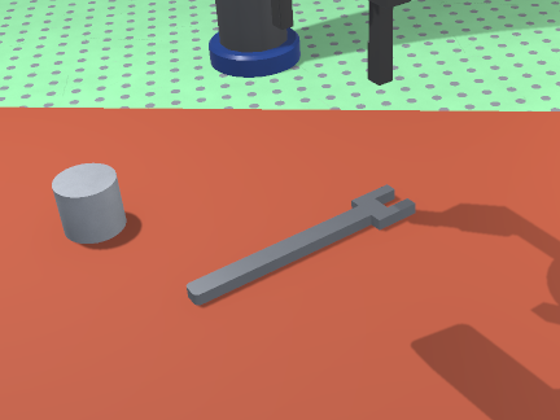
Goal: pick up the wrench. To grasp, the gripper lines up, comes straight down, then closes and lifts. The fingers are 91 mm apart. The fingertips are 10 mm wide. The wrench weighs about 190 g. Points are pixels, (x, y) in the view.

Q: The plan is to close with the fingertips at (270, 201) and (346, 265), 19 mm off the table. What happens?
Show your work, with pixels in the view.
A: Way in: clear.
Between the pads: nothing. They close 10 mm short of it.
Answer: The fingers miss it, and close on air.
